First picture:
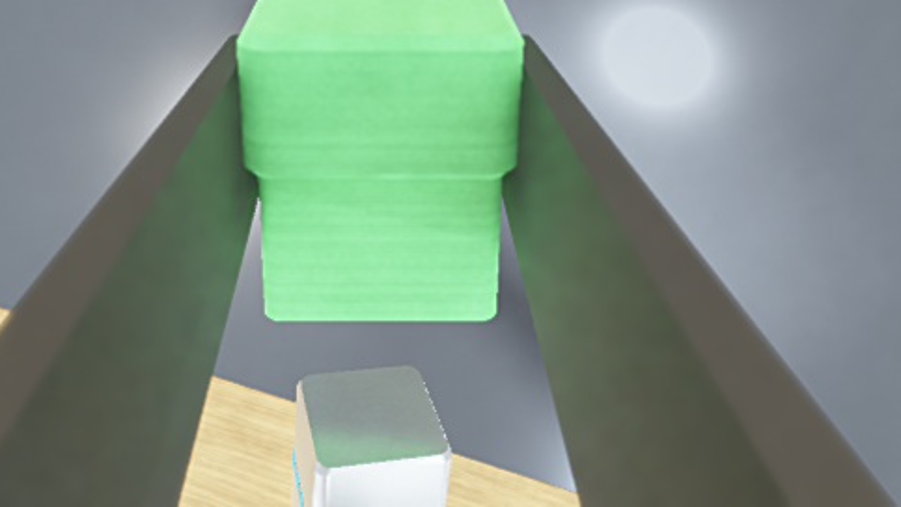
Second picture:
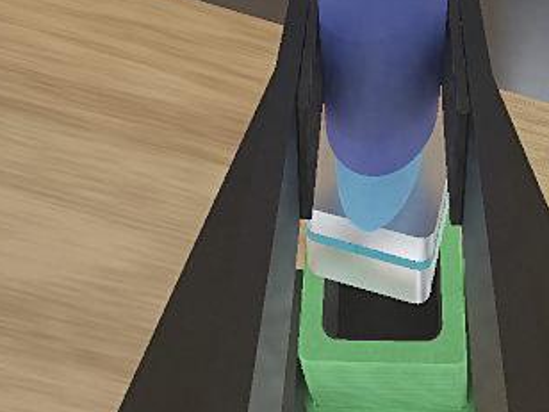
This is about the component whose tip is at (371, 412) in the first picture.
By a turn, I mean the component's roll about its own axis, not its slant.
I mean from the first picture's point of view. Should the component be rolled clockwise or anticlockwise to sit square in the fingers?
clockwise
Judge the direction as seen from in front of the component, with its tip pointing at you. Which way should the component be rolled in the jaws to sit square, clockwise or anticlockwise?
clockwise
